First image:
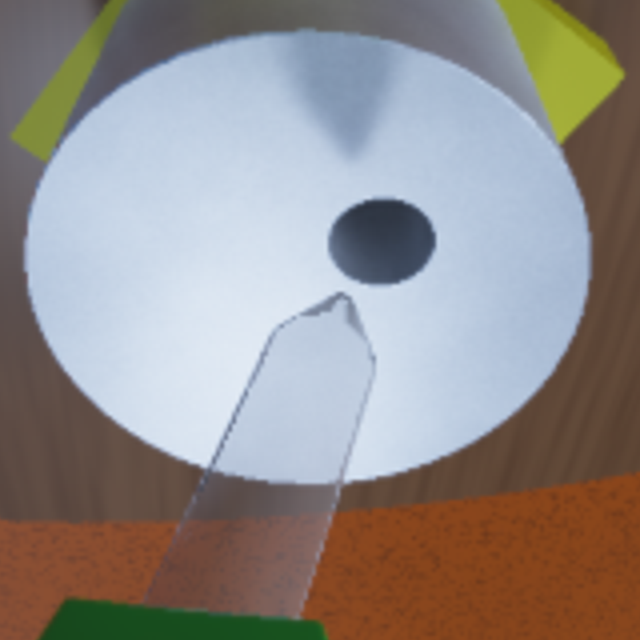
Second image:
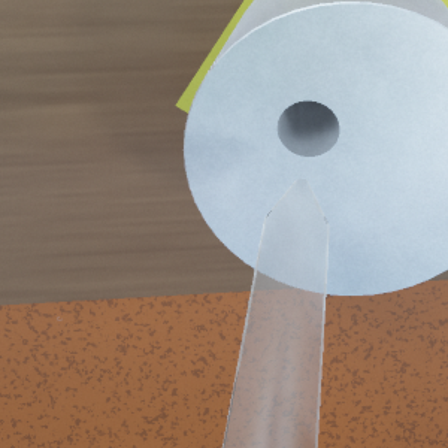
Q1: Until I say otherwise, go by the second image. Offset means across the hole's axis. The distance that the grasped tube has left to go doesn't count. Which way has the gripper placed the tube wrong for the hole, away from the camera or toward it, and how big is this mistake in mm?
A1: Away from the camera, 5.7 mm.

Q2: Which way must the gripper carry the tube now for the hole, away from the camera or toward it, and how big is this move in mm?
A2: Toward the camera, 5.7 mm.

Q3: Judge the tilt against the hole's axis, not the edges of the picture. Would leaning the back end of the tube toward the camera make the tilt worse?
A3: No
